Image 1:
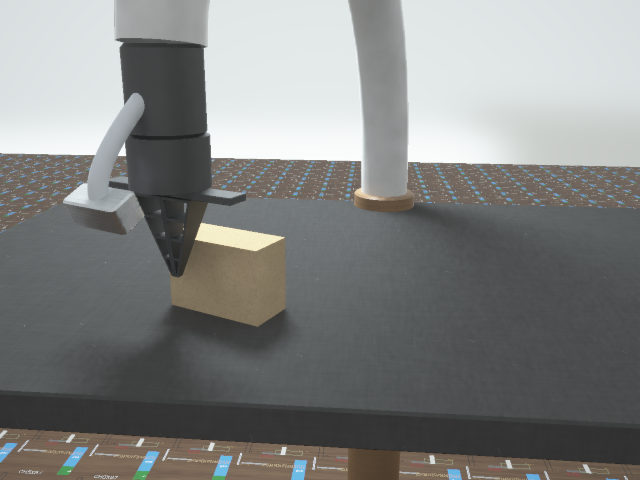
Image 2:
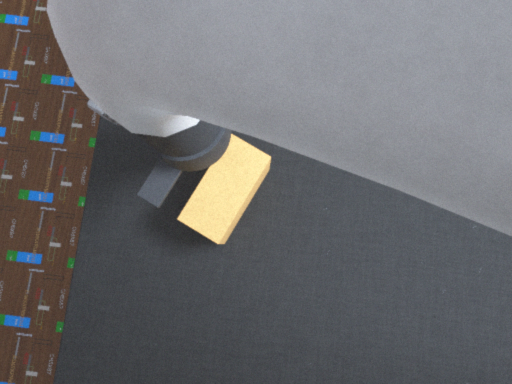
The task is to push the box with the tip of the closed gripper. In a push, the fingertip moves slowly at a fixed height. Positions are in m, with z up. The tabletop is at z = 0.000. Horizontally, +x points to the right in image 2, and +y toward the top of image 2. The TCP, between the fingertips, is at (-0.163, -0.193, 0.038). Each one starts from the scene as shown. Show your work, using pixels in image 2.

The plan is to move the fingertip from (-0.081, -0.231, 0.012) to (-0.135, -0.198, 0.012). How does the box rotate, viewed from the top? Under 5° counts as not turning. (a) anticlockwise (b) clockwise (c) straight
Center of mass: (227, 192)
Path: (284, 193) to (233, 162)
Looking along the push, its line passes 0.032 m right of the center of mass.
Pushing on the right turns it counterclockwise.
Answer: a

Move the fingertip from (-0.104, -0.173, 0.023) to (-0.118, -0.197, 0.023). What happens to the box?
Center of mass: (227, 192)
Path: (262, 137) to (248, 159)
The line of the push goes through the center of mass.
That leaves almost no lever to turn it.
Answer: It slides along with almost no turn.

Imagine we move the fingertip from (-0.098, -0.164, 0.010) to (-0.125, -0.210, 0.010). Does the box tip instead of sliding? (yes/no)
Center of mass: (227, 192)
Path: (267, 132) to (242, 173)
The push is 0.010 m up, and the edge of the base is 0.047 m past the center of mass.
Tipping takes table friction over about 4.7, and most tables have less.
Answer: no
